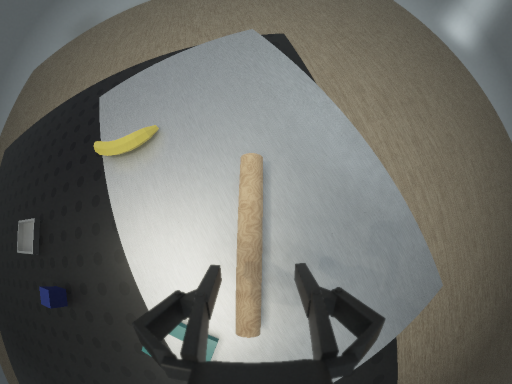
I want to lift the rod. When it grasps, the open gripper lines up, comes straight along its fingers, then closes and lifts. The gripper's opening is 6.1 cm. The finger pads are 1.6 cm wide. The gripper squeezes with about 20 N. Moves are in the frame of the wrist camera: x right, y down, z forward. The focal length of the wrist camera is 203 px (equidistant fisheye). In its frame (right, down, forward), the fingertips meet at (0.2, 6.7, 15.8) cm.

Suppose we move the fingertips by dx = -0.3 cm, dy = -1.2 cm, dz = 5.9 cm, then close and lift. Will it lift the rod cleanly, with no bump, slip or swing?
Yes.

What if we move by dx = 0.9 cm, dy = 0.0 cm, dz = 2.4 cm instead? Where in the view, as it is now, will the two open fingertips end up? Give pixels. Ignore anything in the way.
(234, 263) and (299, 261)

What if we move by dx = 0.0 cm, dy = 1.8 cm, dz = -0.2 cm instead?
(221, 293) and (293, 292)

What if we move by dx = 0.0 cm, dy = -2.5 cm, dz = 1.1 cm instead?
(222, 241) and (293, 240)

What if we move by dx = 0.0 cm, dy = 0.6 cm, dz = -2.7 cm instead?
(215, 293) and (300, 292)
